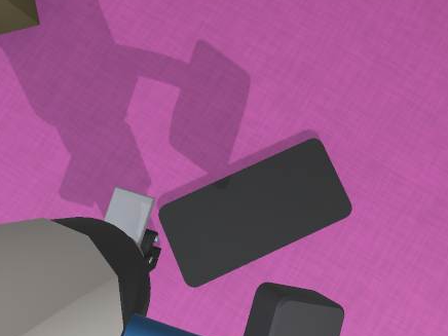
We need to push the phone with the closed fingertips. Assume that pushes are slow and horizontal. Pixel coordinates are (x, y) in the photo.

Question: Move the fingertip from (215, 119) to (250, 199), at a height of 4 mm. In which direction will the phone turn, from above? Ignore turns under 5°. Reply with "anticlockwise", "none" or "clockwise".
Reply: none
